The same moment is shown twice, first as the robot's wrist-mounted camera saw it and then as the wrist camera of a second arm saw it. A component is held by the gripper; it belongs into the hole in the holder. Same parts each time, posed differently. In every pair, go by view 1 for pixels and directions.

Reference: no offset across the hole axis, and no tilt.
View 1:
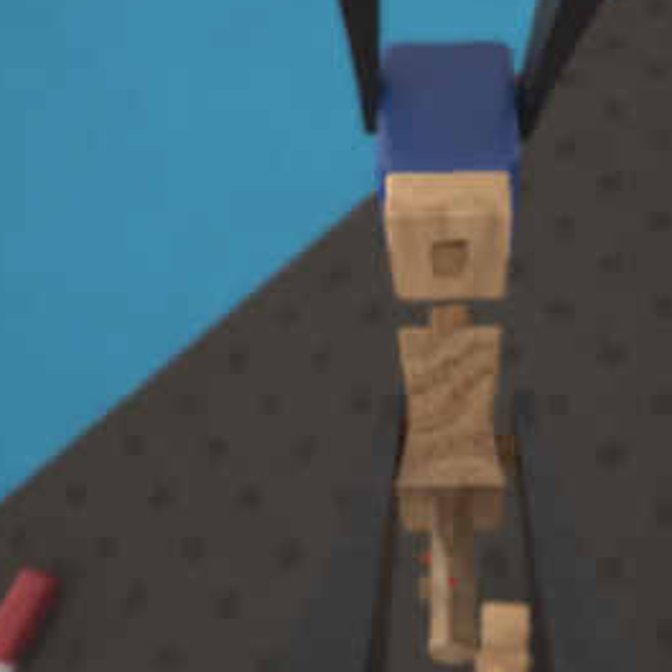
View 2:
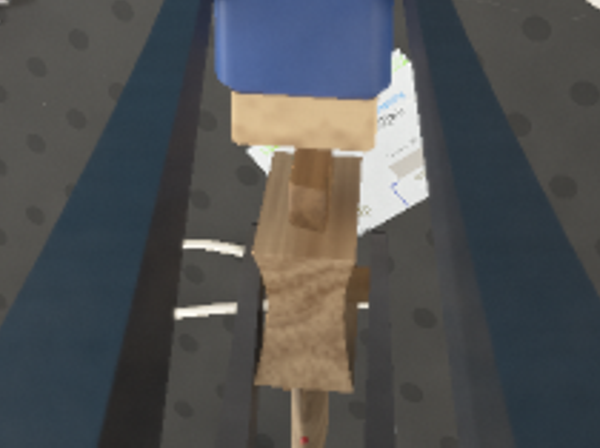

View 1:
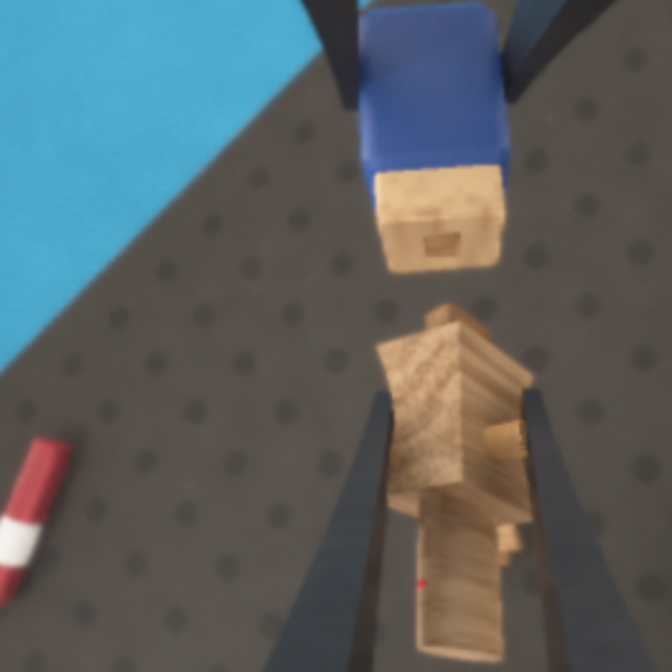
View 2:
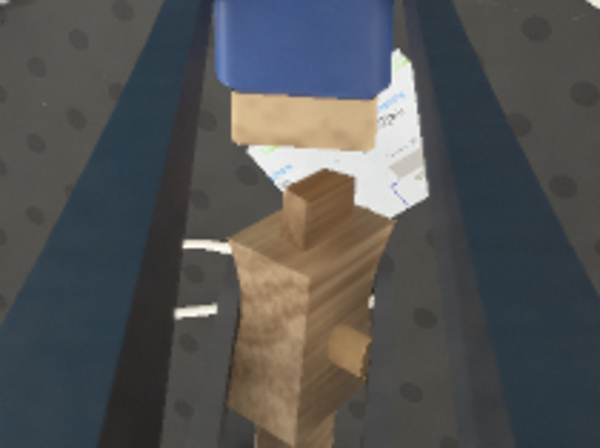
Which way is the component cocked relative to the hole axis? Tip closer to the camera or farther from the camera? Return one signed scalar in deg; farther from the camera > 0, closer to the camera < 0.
14

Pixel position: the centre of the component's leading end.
(457, 322)

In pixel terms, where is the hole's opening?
(442, 246)

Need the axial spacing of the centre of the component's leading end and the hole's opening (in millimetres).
11 mm

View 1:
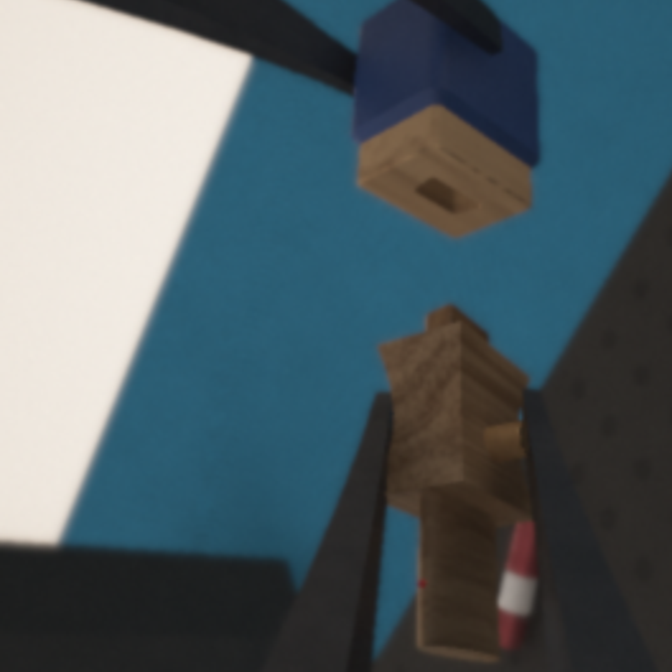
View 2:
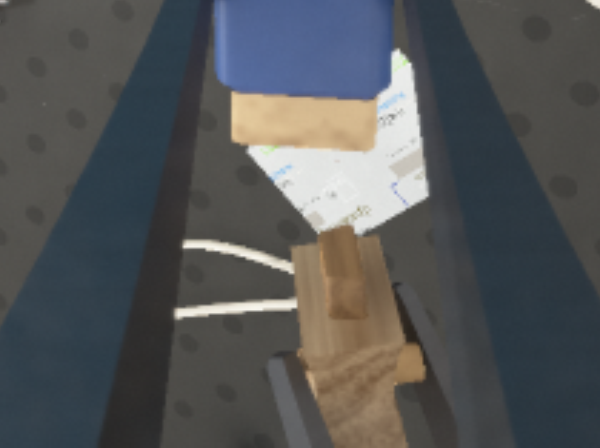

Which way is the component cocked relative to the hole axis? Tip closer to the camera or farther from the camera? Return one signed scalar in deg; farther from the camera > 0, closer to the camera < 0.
5

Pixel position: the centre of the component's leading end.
(456, 322)

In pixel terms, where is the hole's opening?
(446, 197)

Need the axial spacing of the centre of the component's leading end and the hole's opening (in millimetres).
21 mm

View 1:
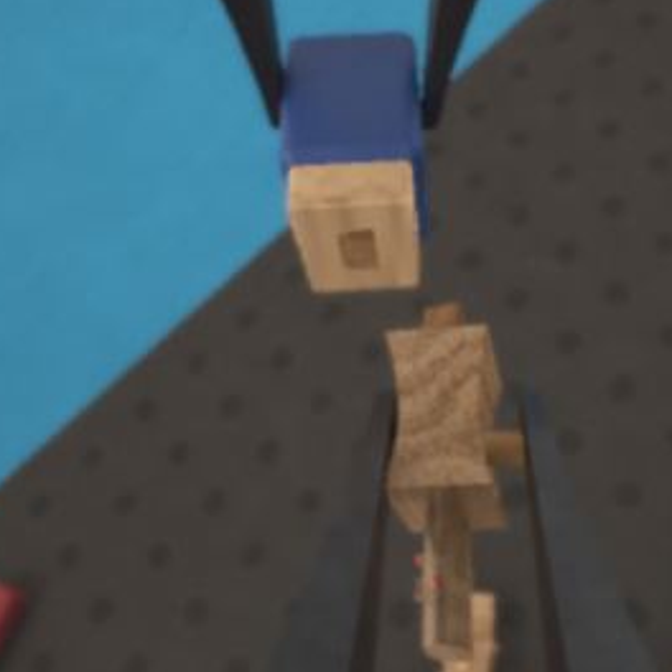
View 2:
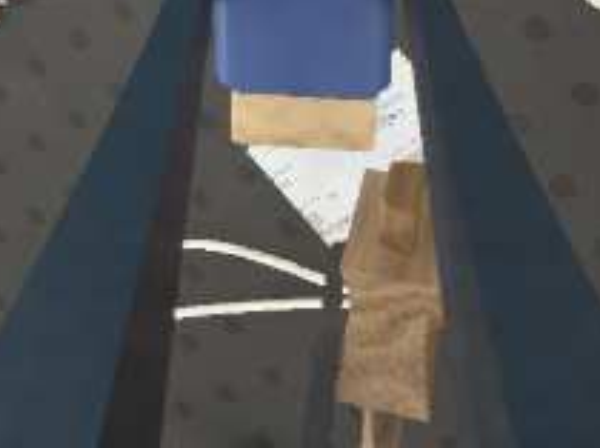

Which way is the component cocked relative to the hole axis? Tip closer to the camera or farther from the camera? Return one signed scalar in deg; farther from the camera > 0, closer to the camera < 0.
0

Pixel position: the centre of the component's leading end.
(447, 322)

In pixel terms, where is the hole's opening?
(359, 251)

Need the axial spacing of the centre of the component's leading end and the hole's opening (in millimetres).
12 mm

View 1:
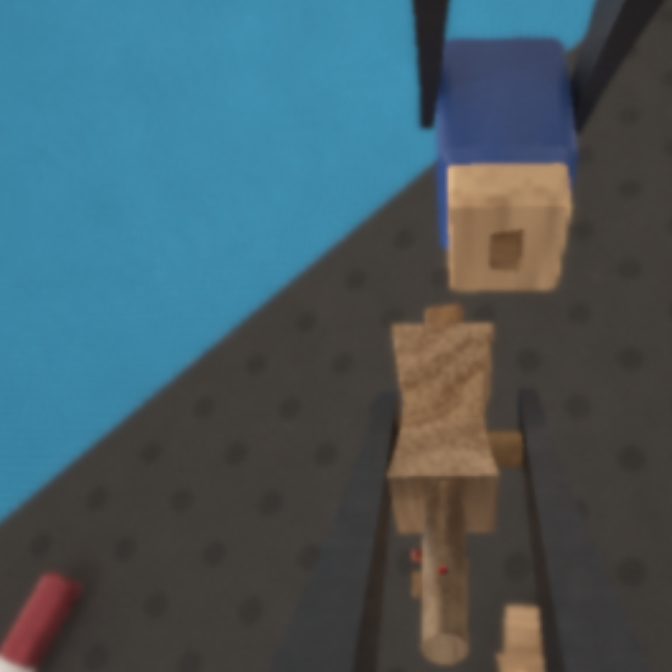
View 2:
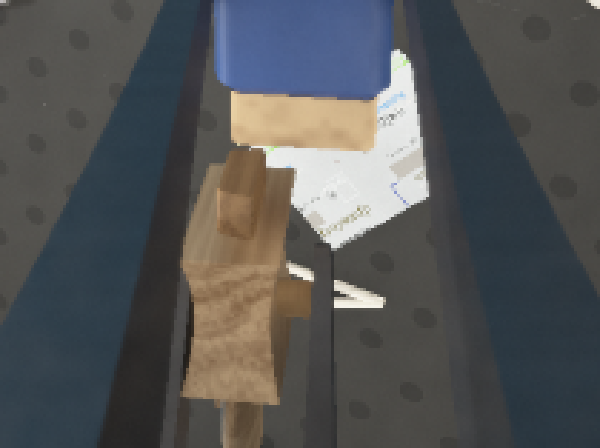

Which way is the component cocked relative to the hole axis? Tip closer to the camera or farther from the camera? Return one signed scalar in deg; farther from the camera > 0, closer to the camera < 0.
3

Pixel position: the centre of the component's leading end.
(444, 325)

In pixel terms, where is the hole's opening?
(506, 251)

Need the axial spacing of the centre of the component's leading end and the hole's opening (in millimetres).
12 mm
